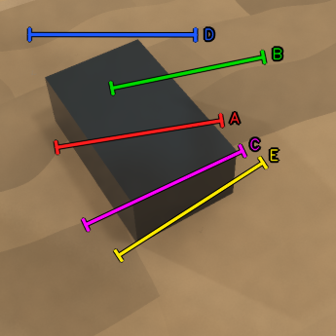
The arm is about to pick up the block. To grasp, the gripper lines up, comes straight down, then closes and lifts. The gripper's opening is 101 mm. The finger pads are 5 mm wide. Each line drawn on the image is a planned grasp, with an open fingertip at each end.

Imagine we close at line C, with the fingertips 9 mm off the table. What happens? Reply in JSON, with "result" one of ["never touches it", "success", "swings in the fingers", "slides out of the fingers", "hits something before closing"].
{"result": "success"}
